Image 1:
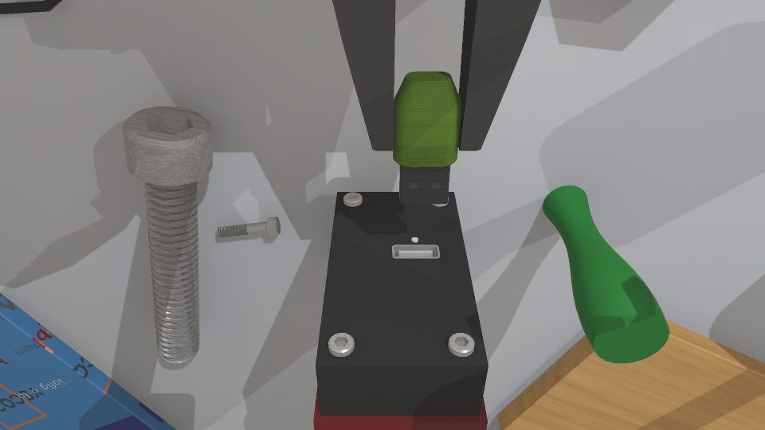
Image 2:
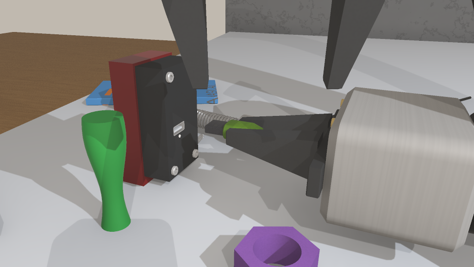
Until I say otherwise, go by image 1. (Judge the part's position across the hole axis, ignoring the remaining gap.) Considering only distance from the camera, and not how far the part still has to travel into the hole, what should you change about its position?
Move it farther from the camera

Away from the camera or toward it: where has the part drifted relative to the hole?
Toward it

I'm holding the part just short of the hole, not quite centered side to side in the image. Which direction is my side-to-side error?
Rightward.

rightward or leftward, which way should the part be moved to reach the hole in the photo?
leftward
